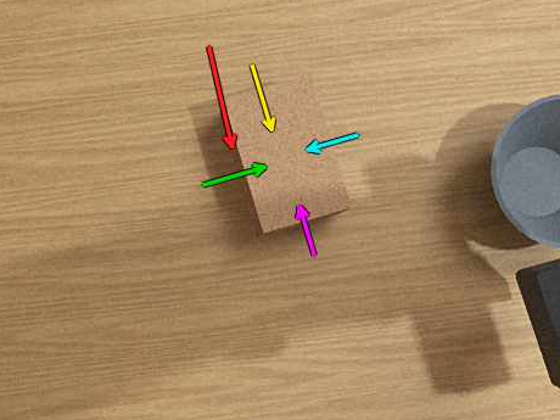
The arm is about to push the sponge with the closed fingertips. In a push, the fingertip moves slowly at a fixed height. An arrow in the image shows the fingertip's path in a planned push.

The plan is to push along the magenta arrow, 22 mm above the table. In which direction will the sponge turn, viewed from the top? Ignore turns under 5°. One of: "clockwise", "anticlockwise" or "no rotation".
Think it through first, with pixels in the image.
The push goes from [314, 254] to [299, 207].
In the image, it goes mostly up.
The center of mass is at [282, 158].
The push's line passes through the center of mass.
Pushing up, through the center of mass, slides it with almost no turn.
Answer: no rotation
